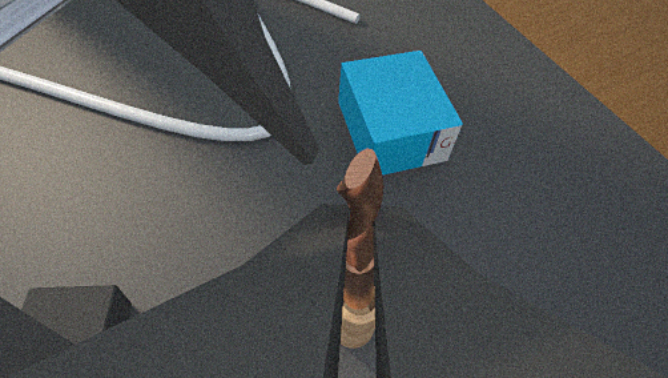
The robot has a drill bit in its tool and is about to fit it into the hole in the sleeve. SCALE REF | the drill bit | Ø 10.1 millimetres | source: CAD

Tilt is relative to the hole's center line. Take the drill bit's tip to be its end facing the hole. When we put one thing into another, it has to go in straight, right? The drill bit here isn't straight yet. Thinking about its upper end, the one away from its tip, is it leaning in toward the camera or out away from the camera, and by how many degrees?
In toward the camera, 4 degrees.
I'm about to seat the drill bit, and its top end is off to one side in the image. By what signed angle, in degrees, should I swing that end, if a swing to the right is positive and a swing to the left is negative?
4°
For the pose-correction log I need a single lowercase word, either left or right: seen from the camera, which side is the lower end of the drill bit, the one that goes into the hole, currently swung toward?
right
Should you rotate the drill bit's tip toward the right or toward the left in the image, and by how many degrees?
Toward the left, 4°
